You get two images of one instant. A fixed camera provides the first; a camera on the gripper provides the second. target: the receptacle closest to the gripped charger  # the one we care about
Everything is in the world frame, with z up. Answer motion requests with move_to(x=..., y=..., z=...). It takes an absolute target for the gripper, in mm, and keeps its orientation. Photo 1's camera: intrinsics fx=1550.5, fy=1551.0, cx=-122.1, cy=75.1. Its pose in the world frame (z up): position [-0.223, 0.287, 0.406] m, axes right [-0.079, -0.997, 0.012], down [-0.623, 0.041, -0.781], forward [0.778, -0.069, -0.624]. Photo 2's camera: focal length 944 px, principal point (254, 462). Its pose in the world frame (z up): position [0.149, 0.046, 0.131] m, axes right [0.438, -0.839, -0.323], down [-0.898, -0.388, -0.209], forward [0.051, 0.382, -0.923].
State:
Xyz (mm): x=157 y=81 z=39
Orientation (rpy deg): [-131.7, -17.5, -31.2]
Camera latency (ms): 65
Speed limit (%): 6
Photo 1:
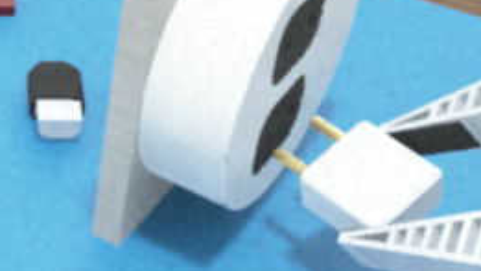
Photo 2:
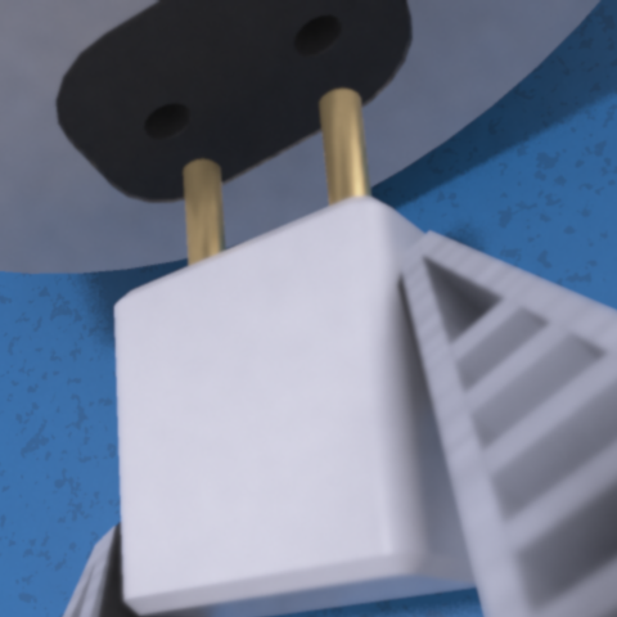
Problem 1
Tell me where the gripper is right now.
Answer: x=157 y=81 z=39
